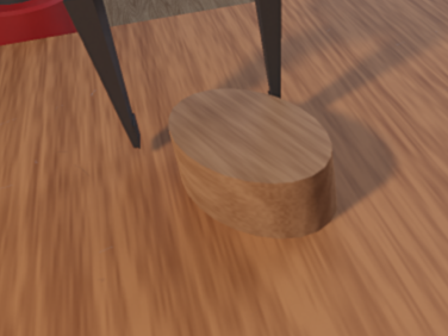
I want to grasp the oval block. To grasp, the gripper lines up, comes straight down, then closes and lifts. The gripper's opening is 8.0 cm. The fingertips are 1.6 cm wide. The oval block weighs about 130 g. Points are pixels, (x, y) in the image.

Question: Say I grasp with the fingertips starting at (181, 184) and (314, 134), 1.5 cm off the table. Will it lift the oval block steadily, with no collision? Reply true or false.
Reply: true
